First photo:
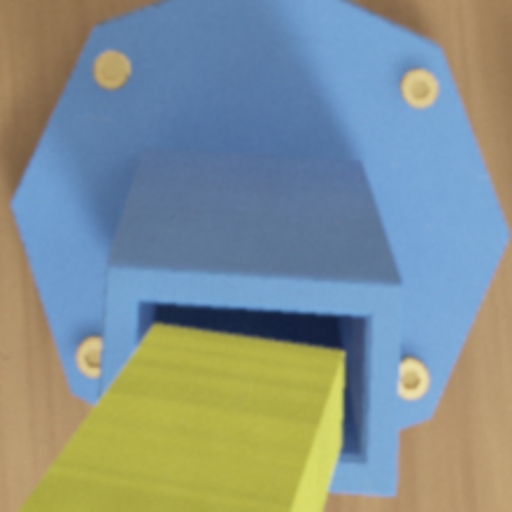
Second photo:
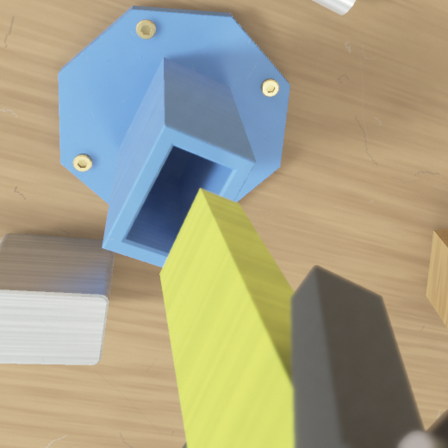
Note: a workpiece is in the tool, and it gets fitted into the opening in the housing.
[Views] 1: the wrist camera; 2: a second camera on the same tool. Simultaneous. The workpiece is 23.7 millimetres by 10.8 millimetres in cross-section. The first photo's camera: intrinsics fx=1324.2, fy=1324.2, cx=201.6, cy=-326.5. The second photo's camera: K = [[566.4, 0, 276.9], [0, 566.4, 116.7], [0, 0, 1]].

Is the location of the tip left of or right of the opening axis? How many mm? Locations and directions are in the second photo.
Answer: Right, 5 mm
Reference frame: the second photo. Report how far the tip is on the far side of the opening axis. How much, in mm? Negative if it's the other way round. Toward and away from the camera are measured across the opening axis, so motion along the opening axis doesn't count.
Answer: 2
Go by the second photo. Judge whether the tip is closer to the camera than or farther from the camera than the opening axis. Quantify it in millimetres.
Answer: Farther, 2 mm
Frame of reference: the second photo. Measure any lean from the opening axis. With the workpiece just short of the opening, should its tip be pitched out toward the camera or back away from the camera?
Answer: Out toward the camera
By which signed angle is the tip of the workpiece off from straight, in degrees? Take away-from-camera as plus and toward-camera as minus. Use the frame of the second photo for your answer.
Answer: +10°
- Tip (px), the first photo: [246, 382]
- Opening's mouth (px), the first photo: [248, 379]
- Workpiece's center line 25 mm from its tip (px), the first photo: [198, 480]
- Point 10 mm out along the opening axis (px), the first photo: [248, 412]
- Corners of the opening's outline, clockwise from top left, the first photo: [137, 302], [366, 317], [361, 457], [130, 441]
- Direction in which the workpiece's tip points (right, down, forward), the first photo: [0.23, 0.11, 0.97]
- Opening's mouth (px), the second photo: [179, 205]
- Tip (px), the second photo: [199, 237]
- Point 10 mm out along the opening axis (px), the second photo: [180, 225]
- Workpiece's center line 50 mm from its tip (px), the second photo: [240, 353]
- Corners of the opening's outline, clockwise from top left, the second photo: [173, 146], [233, 170], [184, 260], [125, 240]
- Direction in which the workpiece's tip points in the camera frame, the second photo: [-0.27, -0.18, 0.95]
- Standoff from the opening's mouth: 13 mm
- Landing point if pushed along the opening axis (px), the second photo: [196, 210]
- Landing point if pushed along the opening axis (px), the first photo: [246, 340]
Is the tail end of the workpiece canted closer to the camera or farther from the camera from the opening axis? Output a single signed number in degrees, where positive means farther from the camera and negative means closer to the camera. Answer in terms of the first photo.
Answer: 0
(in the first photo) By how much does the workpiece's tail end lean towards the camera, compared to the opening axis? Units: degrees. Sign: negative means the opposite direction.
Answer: 0
